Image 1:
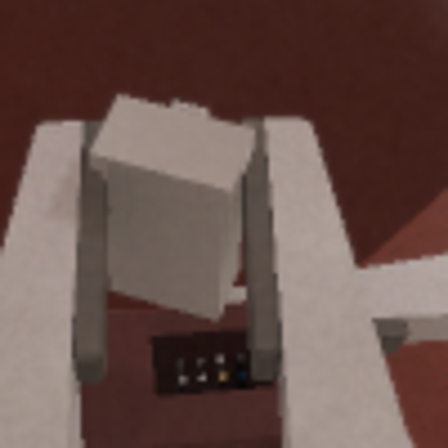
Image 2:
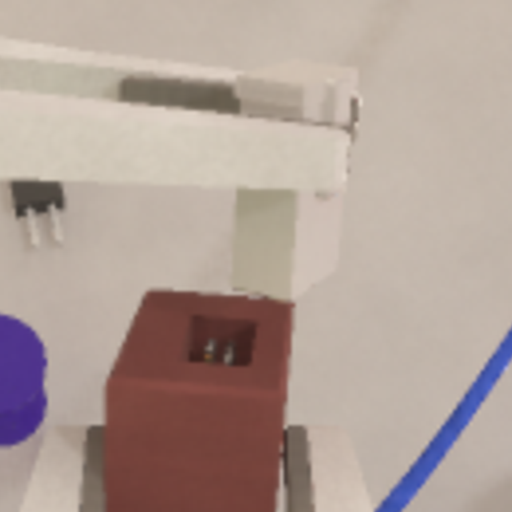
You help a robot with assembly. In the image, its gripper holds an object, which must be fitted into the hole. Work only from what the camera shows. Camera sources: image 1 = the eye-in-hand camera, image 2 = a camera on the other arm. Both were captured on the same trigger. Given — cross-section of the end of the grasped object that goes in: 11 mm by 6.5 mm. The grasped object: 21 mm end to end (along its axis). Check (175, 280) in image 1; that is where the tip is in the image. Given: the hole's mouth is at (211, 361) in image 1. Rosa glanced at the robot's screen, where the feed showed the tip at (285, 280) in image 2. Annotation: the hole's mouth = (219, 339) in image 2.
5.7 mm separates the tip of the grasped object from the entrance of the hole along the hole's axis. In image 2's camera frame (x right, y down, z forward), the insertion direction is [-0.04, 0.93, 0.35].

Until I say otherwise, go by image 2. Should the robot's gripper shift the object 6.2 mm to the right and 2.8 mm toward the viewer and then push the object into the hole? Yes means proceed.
No. That move goes the wrong way. Twist the object 24.1 deg anticlockwise, as seen from its tail end. Move the object 6.2 mm to the left and 2.8 mm toward the viewer. Then slide it straight in.
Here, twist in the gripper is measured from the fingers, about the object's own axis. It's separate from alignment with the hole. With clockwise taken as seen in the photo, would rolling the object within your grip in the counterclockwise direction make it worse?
No
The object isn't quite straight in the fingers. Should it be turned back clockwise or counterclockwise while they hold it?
It should be turned back counterclockwise, 19.9 degrees.
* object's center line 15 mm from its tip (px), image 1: (173, 186)
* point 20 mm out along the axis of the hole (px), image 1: (215, 244)
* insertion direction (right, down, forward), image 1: [0.01, 0.75, 0.66]
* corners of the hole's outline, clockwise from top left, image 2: (191, 315), (257, 320), (250, 367), (177, 360)
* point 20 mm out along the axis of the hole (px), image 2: (229, 145)
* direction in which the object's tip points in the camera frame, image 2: [-0.04, 0.93, 0.35]
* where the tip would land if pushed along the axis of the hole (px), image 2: (281, 332)
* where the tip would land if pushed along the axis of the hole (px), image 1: (175, 312)
